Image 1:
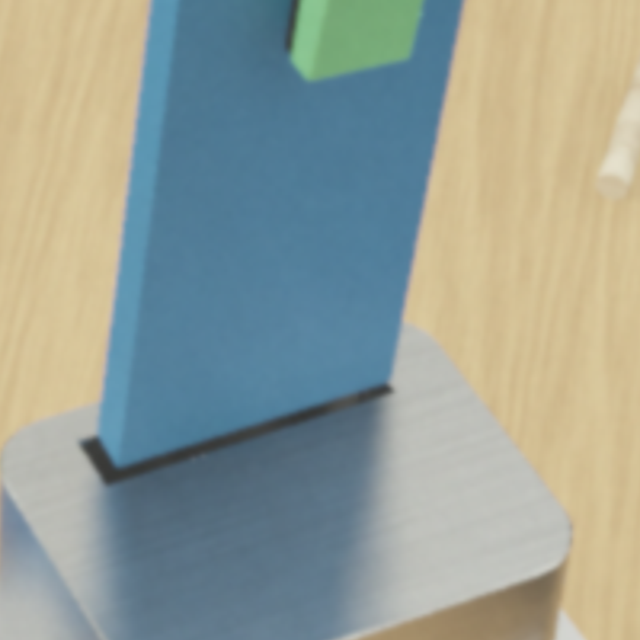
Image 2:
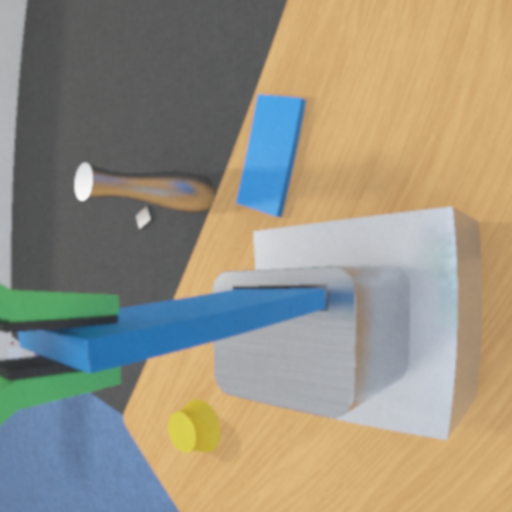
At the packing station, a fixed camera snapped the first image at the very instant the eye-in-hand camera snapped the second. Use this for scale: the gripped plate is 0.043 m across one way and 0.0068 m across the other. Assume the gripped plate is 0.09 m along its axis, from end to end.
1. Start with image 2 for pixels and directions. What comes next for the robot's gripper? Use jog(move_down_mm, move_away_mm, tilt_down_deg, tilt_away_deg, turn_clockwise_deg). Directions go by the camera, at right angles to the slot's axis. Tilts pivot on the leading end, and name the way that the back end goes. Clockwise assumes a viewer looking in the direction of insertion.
jog(-0.2, 1.1, -4, 0, 0)
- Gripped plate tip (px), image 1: [245, 407]
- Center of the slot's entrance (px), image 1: [237, 416]
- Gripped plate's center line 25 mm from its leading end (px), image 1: [264, 285]
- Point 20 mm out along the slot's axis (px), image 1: [247, 313]
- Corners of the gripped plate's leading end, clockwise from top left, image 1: [96, 433], [368, 347], [391, 381], [117, 468]
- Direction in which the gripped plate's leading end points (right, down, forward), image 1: [-0.08, 0.73, 0.68]
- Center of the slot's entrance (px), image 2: [276, 297]
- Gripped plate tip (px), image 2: [276, 298]
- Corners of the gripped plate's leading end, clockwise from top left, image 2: [233, 289], [325, 288], [326, 308], [234, 306]
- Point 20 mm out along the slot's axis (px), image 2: [241, 301]
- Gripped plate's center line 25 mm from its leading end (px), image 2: [231, 308]
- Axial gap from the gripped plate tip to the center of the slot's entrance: 0.0015 m
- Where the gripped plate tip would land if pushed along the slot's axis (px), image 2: [278, 297]
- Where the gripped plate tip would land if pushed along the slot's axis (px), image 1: [244, 414]
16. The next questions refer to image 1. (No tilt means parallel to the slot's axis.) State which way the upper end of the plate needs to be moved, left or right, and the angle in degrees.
Left, 2 degrees
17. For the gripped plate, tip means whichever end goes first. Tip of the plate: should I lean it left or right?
Right.
